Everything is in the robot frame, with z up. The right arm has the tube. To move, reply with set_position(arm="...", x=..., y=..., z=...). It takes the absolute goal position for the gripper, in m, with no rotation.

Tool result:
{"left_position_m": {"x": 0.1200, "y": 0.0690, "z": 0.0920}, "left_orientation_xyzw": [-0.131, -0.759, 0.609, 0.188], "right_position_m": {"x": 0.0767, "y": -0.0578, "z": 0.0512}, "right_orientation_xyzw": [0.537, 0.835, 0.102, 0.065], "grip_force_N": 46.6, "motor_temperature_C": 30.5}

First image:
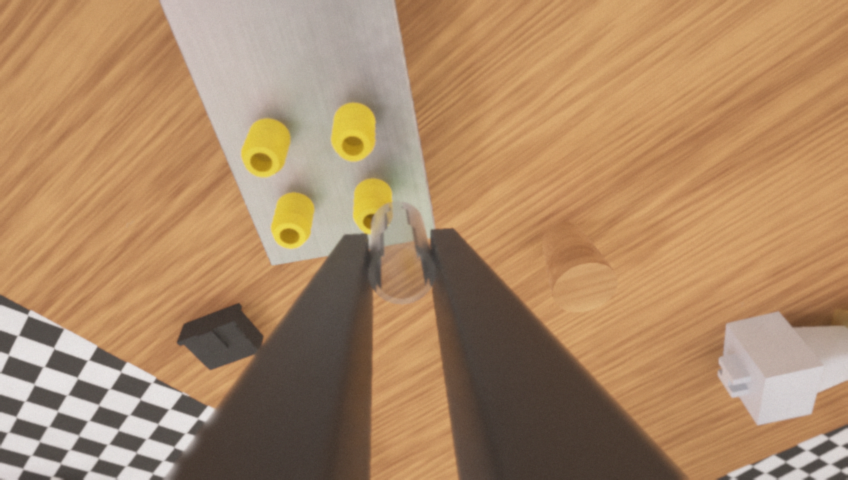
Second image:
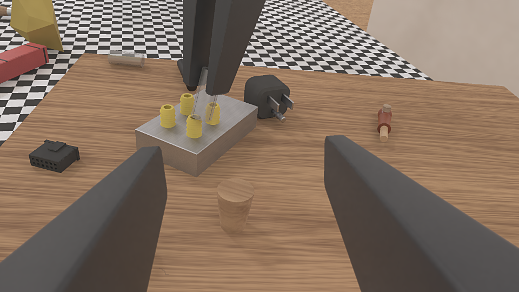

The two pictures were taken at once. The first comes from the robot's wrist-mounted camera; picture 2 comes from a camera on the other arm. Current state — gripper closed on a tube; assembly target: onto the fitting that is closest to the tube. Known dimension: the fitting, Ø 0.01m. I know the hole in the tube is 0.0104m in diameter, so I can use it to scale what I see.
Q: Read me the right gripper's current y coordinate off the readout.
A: -0.0578
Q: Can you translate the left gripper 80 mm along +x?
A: set_position(arm="left", x=0.2000, y=0.0690, z=0.0920)
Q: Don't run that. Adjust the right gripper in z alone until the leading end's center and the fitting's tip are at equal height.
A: set_position(arm="right", x=0.0767, y=-0.0578, z=0.0492)
